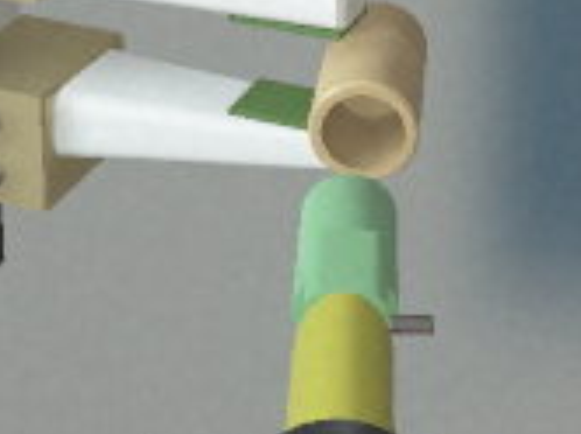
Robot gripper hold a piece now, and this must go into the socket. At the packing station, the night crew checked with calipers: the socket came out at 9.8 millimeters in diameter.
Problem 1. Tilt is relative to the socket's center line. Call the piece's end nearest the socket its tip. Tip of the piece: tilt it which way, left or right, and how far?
4° to the right
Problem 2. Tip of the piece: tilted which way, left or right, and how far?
4° to the left
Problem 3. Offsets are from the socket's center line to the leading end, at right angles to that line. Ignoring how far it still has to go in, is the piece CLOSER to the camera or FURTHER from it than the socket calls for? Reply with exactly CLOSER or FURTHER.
CLOSER
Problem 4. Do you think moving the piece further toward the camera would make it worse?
Yes
